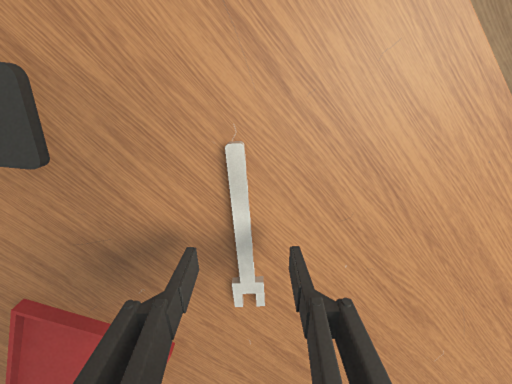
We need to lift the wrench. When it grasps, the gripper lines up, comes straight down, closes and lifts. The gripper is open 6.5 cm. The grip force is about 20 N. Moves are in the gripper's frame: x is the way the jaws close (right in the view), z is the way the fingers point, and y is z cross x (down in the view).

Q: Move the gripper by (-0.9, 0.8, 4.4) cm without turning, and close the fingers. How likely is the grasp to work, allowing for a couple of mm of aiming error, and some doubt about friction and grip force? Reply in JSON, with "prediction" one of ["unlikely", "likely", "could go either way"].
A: {"prediction": "likely"}
